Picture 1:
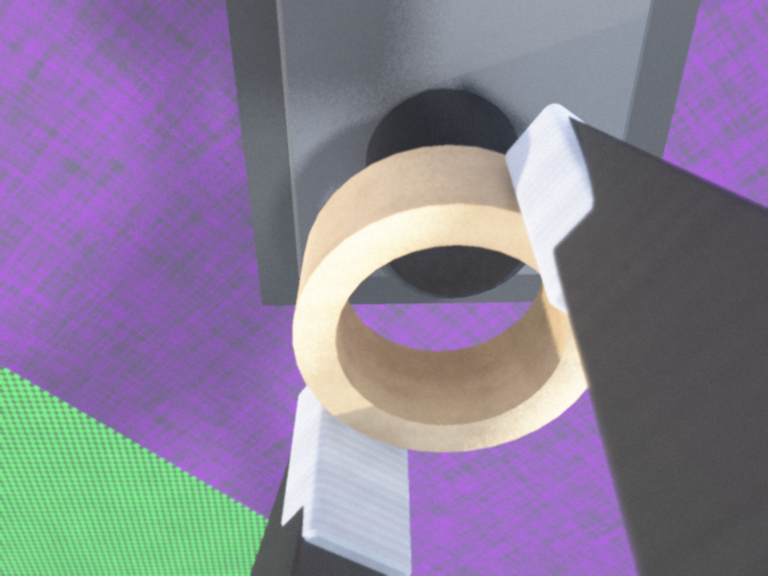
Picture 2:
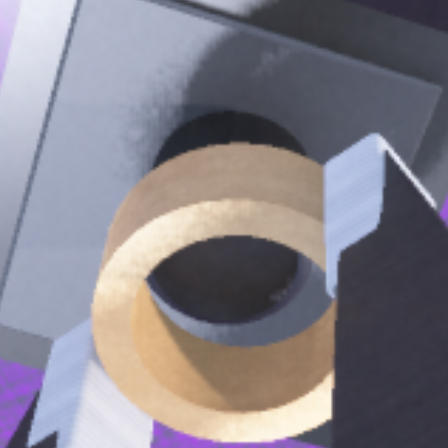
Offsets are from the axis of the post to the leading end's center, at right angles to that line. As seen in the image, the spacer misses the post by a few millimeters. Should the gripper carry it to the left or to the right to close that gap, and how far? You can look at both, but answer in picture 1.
To the right, 2.6 mm

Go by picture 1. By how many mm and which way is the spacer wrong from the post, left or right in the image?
2.6 mm left

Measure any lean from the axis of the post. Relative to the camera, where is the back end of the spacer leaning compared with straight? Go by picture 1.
Toward the camera

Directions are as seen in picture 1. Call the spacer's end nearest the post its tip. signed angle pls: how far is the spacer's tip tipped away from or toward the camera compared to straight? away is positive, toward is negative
+2°

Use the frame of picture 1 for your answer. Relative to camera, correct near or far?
Near
